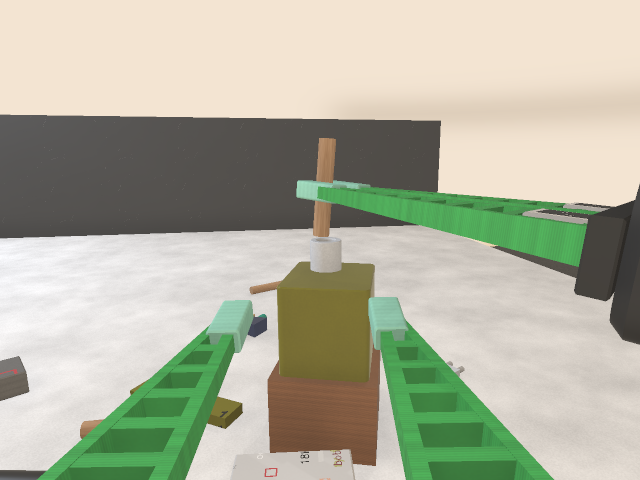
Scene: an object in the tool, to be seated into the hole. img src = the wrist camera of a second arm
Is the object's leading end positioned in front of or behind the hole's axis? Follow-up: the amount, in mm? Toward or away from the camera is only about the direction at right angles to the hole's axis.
Unclear from this view: somewhere between 6 mm in front and 5 mm behind. A closer look or another angle would help.
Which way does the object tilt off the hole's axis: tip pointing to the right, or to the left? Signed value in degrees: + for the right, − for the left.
-4
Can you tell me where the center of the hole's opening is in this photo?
(325, 239)
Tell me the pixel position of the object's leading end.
(320, 235)
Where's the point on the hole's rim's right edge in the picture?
(334, 239)
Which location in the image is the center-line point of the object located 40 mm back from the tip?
(327, 146)
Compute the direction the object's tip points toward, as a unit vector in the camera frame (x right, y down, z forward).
[-0.07, 0.98, 0.20]
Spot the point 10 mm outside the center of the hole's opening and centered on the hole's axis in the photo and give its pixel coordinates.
(325, 218)
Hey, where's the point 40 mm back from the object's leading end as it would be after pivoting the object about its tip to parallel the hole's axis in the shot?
(320, 146)
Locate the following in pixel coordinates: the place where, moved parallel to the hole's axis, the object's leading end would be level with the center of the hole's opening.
(321, 240)
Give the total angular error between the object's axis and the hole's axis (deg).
4°
